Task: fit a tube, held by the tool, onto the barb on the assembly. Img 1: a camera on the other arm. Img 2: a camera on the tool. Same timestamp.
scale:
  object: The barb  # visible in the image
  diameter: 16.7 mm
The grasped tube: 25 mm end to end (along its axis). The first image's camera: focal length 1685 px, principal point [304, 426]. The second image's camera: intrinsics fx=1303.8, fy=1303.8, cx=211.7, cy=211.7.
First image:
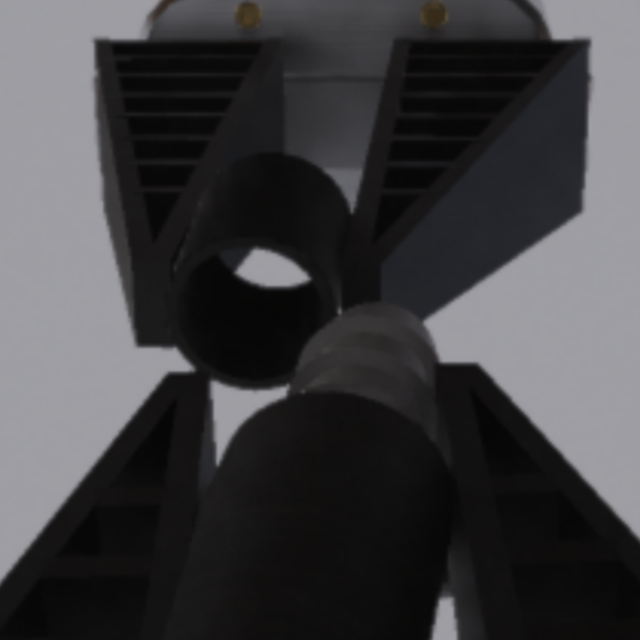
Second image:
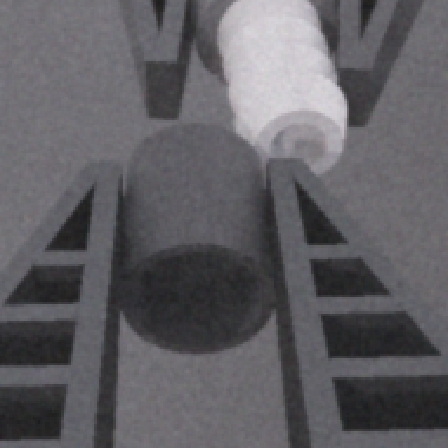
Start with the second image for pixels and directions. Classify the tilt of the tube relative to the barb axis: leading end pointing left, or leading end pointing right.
Right
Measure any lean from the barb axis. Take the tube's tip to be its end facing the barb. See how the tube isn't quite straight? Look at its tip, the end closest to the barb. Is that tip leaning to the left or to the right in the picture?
Right
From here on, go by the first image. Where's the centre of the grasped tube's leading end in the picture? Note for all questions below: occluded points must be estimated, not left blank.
[250, 315]
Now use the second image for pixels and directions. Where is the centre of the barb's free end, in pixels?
[298, 146]
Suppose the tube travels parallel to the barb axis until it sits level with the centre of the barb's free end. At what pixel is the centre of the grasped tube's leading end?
[193, 173]
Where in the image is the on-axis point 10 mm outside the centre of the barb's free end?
[310, 190]
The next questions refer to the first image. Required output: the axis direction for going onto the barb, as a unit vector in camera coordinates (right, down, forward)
[-0.18, 0.50, -0.85]
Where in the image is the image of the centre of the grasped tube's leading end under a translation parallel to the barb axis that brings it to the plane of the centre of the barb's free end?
[248, 319]
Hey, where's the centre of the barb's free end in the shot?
[379, 353]
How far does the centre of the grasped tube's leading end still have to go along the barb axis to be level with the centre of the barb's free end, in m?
0.0010 m
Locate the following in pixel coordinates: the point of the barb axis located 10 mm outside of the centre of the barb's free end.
[392, 314]
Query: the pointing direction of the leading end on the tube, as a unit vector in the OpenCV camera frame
[-0.10, 0.51, -0.85]
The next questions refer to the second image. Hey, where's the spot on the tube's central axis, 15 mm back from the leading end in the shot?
[196, 248]
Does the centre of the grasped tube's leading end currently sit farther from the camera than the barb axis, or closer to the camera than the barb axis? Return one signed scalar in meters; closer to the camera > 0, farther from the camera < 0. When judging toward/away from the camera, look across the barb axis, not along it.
-0.0008
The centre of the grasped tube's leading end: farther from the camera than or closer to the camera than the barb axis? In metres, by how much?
0.0008 m farther
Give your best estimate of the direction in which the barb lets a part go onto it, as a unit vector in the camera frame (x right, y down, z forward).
[-0.11, -0.65, 0.75]
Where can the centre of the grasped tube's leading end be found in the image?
[194, 177]
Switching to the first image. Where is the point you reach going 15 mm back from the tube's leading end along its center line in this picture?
[265, 260]
